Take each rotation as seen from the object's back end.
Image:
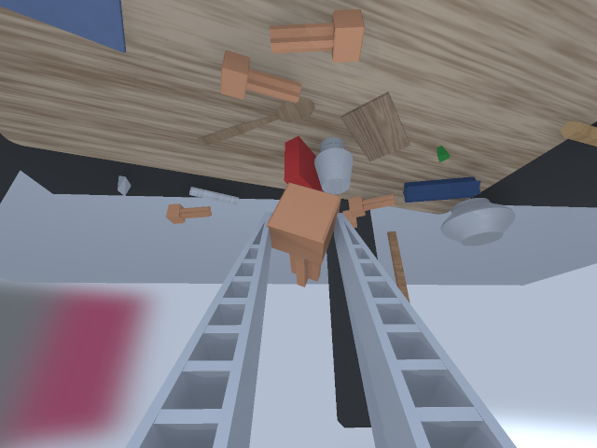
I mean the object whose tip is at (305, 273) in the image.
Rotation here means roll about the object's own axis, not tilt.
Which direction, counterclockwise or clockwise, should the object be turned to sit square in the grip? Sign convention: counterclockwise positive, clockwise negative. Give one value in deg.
21.5

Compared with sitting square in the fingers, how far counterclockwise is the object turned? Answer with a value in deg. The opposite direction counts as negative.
-21.5
